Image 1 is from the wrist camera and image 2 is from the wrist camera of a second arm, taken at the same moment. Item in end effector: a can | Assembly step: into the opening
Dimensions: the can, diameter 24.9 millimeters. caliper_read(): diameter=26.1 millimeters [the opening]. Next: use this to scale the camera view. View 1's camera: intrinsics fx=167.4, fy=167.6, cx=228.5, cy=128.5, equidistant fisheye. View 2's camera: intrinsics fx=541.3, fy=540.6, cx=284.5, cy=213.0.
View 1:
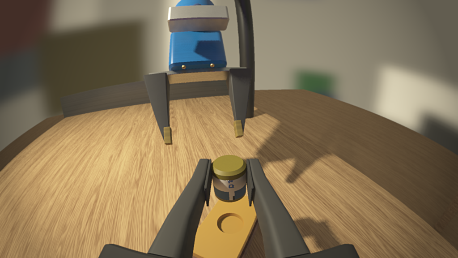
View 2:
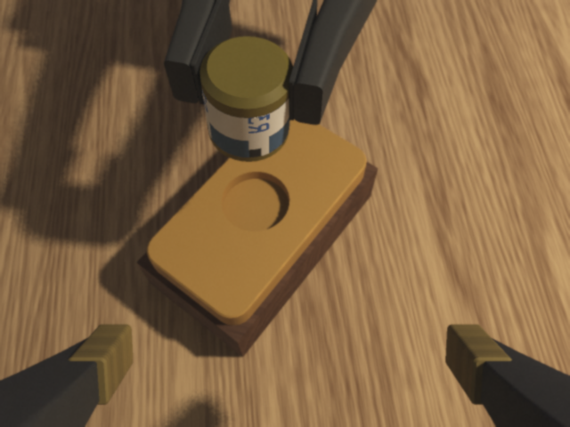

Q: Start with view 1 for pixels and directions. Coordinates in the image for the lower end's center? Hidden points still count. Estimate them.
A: [230, 192]
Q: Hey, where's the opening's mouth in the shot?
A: [230, 222]
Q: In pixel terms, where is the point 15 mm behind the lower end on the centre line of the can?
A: [229, 178]
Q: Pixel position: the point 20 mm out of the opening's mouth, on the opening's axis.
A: [230, 210]
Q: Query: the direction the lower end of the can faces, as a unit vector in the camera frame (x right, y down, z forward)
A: [0.05, 0.92, 0.38]
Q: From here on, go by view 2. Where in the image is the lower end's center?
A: [249, 131]
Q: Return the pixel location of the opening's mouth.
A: [255, 200]
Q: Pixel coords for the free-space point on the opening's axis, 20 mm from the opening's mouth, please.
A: [252, 173]
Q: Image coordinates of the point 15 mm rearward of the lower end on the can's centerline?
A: [248, 100]
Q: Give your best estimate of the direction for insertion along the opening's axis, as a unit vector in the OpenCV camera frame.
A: [0.01, 0.46, 0.89]
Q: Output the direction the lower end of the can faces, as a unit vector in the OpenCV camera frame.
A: [-0.04, 0.45, 0.89]
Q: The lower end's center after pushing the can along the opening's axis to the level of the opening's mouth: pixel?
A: [256, 198]
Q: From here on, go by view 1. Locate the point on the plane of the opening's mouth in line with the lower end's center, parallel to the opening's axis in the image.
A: [230, 223]
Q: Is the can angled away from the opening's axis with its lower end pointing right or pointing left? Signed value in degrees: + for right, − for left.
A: +3
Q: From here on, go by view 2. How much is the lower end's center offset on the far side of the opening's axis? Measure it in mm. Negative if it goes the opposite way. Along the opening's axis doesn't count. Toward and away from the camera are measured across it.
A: +1
